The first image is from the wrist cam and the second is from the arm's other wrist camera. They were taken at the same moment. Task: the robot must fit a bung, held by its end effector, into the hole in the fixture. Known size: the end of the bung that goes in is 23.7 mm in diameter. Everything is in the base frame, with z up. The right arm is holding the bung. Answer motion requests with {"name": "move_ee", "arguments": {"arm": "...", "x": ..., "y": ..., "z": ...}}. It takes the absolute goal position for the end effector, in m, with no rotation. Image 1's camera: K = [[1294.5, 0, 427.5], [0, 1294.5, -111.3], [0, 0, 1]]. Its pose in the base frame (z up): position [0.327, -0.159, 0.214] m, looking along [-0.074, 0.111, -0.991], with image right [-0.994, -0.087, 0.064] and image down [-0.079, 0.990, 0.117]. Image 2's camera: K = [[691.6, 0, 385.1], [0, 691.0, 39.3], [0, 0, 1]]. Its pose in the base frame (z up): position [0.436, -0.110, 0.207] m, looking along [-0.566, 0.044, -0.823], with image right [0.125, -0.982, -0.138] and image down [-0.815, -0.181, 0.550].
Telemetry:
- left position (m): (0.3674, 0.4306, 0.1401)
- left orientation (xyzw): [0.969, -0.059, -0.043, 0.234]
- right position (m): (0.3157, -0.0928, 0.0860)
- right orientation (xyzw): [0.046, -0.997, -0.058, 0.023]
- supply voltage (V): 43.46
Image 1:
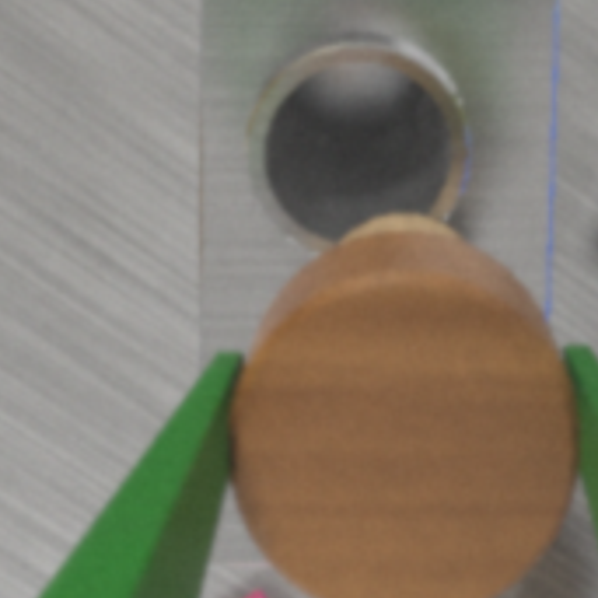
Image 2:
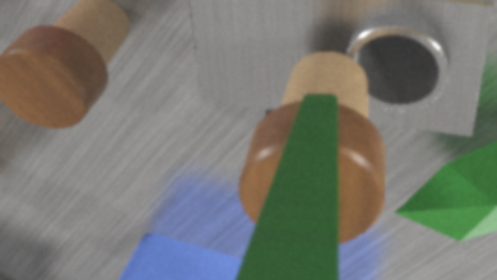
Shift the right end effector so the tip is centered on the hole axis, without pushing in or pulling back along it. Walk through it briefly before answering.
Now at (0.3157, -0.0928, 0.0860)
Move by (0.0071, -0.0179, 0.0000)
x: 0.3157 + 0.0071 = 0.3228
y: -0.0928 - 0.0179 = -0.1107
z: 0.0860 + 0.0000 = 0.0860
So: {"name": "move_ee", "arguments": {"arm": "right", "x": 0.3228, "y": -0.1107, "z": 0.0860}}

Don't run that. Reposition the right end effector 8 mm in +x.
{"name": "move_ee", "arguments": {"arm": "right", "x": 0.3237, "y": -0.0928, "z": 0.0860}}

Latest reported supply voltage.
43.46 V
